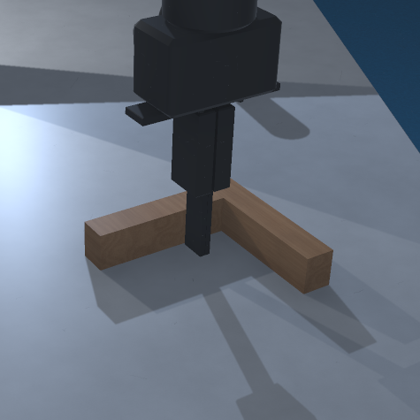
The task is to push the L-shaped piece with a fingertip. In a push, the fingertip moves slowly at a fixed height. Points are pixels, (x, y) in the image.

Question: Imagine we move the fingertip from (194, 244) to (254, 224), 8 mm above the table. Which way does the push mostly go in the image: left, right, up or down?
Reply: right

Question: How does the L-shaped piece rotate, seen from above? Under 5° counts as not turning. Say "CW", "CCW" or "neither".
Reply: neither
